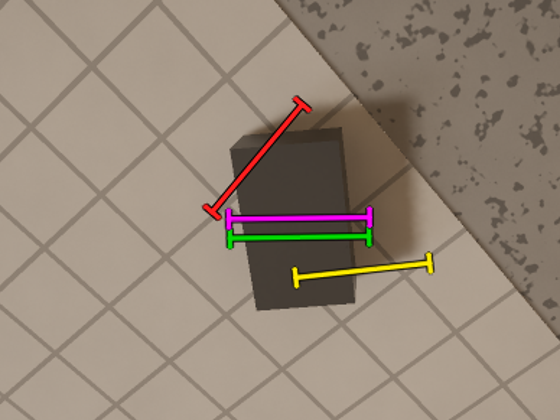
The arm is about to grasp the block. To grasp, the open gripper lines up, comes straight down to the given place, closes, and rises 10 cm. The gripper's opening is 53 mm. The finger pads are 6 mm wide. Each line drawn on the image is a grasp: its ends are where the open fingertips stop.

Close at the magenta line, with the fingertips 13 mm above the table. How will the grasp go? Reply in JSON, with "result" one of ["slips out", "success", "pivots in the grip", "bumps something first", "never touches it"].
{"result": "success"}
